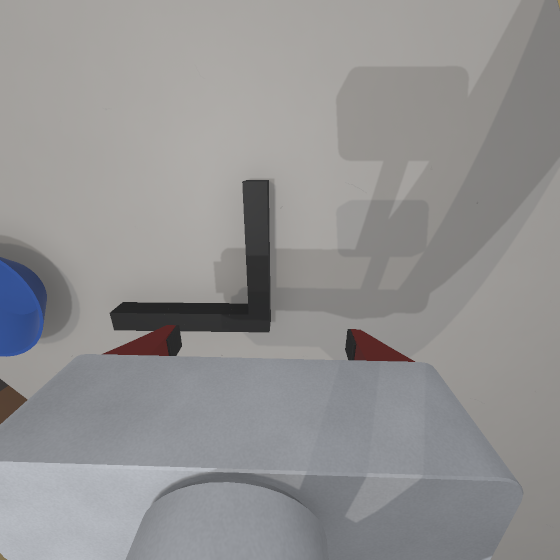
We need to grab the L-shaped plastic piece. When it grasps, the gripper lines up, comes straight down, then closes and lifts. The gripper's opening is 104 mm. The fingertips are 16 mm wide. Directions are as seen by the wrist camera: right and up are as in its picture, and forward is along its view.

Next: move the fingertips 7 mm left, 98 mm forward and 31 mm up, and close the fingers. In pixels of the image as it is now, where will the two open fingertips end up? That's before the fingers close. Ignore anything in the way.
(209, 284) and (315, 286)

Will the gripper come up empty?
No.

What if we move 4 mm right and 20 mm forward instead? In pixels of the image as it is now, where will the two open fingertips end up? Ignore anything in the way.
(196, 329) and (345, 333)

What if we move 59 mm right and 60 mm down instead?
(274, 431) and (440, 435)

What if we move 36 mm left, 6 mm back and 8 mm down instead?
(119, 350) and (289, 354)

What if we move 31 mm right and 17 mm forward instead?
(234, 330) and (386, 334)

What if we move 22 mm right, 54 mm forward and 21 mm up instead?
(231, 297) and (357, 300)

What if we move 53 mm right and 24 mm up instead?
(265, 296) and (431, 300)

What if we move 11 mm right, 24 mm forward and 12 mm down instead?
(208, 345) and (353, 349)
